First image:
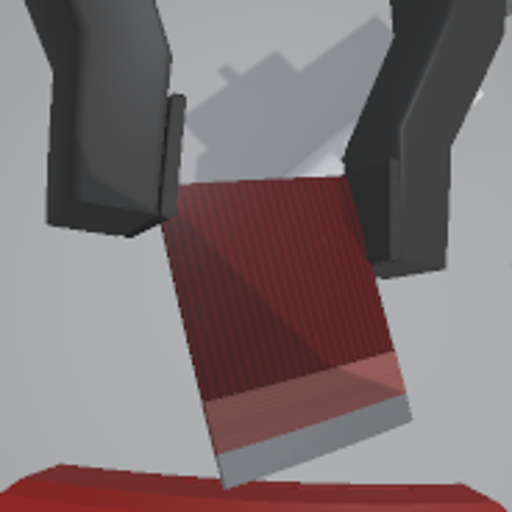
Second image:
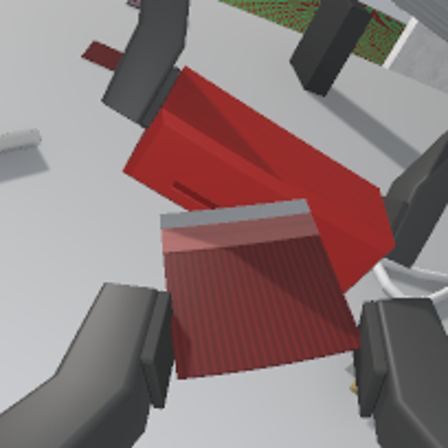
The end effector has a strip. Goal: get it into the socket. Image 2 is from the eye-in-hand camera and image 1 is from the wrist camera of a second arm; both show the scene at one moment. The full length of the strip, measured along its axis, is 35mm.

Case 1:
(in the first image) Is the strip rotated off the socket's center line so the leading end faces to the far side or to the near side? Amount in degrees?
2° to the far side

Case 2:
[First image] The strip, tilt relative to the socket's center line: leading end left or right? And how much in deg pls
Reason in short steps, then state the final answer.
Leading end at [328, 453]
30 mm back along its center line: [269, 219]
If it were straight, that would be at [337, 214]
The difference has a component of 67.5 px left
At about 7.92 px/mm, that's 67.5 / 7.92 = 8.5 mm
Its tail end leans asin(8.5 / 30) = 16° that way, so its leading end points right
Answer: 16° right

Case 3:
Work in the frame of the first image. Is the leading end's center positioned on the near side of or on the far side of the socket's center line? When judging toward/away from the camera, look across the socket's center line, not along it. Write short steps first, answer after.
The first image: leading end at [328, 453], socket at [296, 486]
The second image: leading end at [233, 208], socket at [234, 219]
Let g be the gap along the axis, d the offset away from the first image's camera, and s the offset to the right in the first image
s ≈ 3.8 mm
In the first image it looks 4.3 mm out along the axis: 0.99 g + 0.17 d = 4.3
In the second image it looks -2.1 mm out along the axis: 0.62 g + 0.69 d - 0.39 s = -2.1
Solving: g = 5.3 mm, d = -5.7 mm
Answer: near side

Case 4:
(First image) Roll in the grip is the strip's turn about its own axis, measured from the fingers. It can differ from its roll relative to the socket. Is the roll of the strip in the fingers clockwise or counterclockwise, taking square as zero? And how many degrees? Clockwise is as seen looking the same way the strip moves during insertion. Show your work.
Across its leading end, its midline runs from [228, 488] to [409, 421]
Square in the fingers, that would run from [229, 488] to [407, 422]
So it's rolled about 1° clockwise
Answer: 1° clockwise

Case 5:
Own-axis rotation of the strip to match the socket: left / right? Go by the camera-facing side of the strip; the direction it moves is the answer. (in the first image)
left

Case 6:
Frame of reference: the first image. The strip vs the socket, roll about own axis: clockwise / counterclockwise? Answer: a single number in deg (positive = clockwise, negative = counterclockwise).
-32

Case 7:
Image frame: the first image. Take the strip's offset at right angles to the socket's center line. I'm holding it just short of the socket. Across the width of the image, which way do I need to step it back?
To the left.
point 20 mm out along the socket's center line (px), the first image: [303, 337]
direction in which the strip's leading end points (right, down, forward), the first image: [0.24, 0.96, -0.15]
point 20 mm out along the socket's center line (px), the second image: [224, 285]
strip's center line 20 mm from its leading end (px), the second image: [253, 288]
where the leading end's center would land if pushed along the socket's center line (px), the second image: [236, 193]
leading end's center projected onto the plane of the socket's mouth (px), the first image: [326, 495]

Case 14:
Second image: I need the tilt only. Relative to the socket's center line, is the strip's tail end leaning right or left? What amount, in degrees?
16° right
